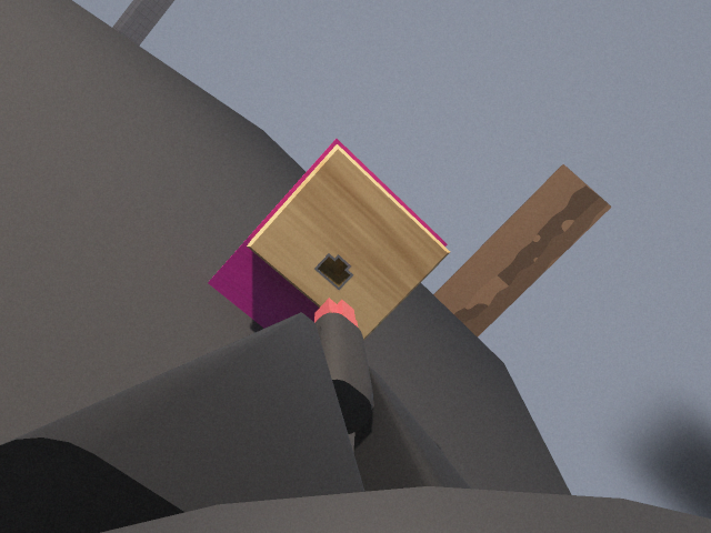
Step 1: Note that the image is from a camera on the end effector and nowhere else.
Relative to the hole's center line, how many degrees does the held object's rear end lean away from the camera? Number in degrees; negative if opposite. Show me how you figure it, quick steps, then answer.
If it were straight, the held object would be seen about 21° from end-on
It's seen about 21° from end-on
Its rear end leans 21 - 21 = 0°
Answer: 0
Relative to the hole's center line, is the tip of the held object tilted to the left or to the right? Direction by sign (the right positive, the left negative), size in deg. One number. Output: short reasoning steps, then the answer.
Tip at (336, 316)
50 mm back along its center line: (340, 400)
If it were straight, that would be at (340, 400)
The difference has a component of 0.0 px to the right
At about 4.75 px/mm, that's 0.0 / 4.75 = 0.0 mm
Its rear end leans asin(0.0 / 50) = 0° that way
Answer: 0
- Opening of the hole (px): (333, 271)
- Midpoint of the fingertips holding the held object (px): (337, 348)
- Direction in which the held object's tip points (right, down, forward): [-0.06, -0.26, 0.96]
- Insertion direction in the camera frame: [-0.06, -0.26, 0.96]
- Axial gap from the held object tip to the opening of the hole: 55.7 mm
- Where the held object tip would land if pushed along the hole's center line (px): (333, 270)
